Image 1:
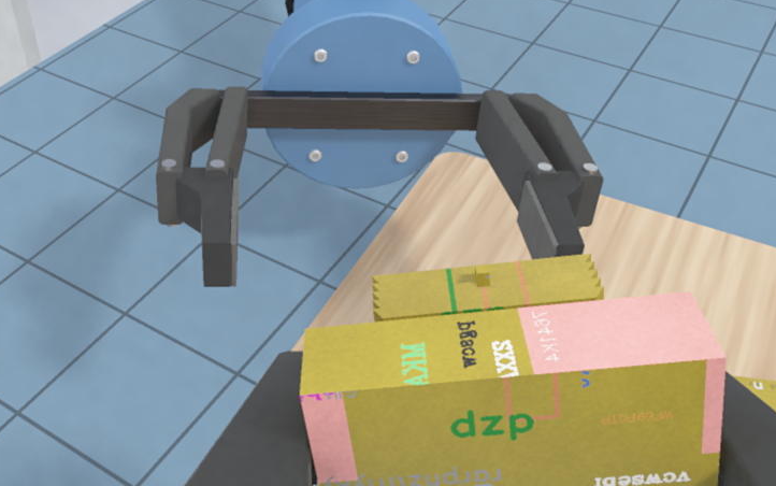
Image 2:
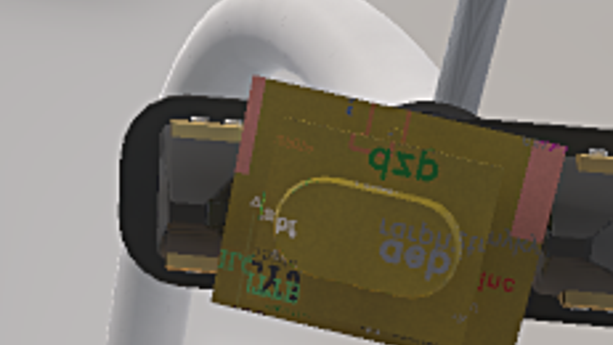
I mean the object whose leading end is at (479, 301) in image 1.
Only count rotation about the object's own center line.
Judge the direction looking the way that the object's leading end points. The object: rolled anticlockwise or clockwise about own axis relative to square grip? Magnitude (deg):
anticlockwise, 8°
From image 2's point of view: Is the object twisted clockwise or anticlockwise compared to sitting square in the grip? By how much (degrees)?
clockwise, 8°
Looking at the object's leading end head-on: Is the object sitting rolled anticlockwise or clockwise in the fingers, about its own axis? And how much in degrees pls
clockwise, 8°
